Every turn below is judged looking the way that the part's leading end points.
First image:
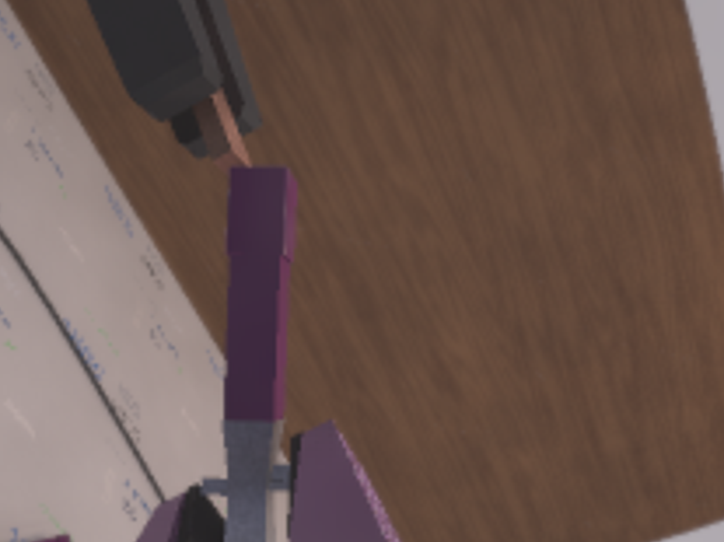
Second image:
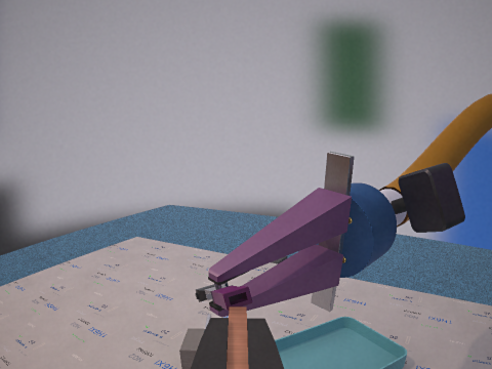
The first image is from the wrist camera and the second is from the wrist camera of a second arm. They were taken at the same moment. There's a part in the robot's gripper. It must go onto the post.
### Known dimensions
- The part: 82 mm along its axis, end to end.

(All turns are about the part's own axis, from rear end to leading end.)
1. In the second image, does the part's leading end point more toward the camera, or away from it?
toward

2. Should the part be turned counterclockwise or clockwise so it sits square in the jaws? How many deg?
counterclockwise, 9 deg

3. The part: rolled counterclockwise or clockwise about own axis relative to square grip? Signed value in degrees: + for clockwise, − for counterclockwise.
9
